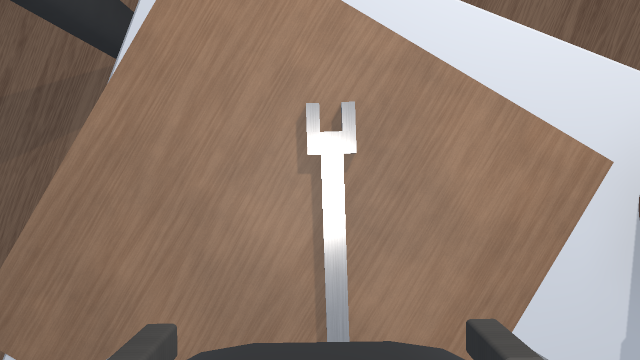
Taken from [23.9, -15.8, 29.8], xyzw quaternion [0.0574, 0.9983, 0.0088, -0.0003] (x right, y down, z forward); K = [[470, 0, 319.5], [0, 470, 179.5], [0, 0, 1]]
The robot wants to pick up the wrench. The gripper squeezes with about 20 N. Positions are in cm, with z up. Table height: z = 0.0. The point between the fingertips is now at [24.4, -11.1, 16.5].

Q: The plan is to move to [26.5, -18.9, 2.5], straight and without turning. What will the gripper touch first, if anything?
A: Nothing

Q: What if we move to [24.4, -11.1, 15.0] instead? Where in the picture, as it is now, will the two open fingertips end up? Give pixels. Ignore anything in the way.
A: [191, 323] and [451, 319]

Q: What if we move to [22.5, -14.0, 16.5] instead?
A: [232, 231] and [521, 226]
